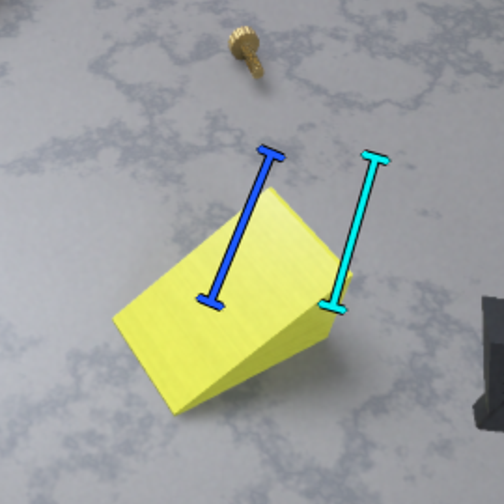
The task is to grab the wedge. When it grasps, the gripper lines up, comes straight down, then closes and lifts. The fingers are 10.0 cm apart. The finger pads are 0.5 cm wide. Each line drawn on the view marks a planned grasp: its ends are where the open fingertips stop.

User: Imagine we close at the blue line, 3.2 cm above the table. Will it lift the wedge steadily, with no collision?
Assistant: No
